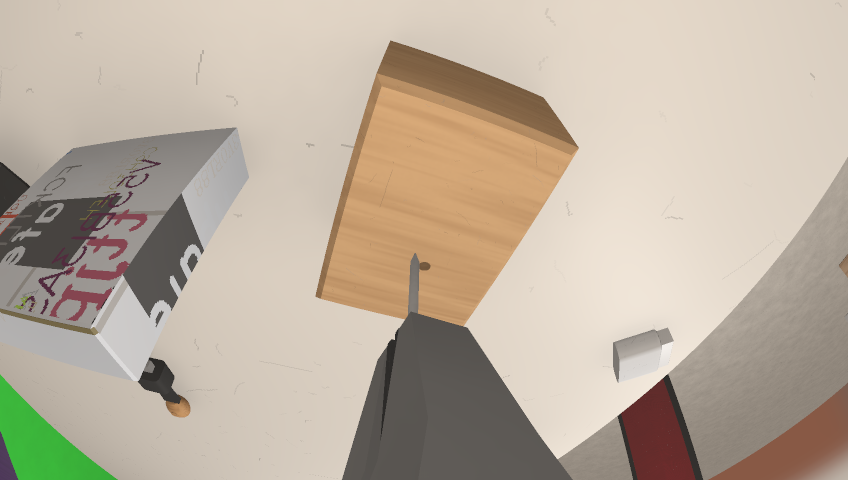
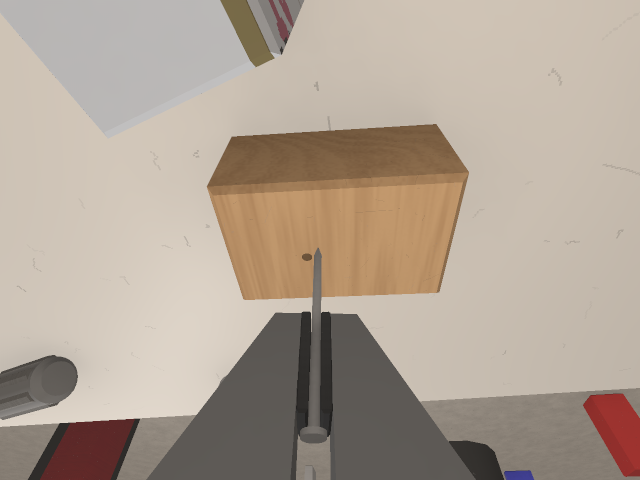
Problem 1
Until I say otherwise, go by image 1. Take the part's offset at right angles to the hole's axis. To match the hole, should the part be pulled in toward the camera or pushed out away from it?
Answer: Pushed out

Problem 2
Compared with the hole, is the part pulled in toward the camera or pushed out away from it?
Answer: Pulled in

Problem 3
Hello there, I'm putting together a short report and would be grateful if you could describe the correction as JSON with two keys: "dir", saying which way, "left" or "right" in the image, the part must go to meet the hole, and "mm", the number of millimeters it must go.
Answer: {"dir": "right", "mm": 2}
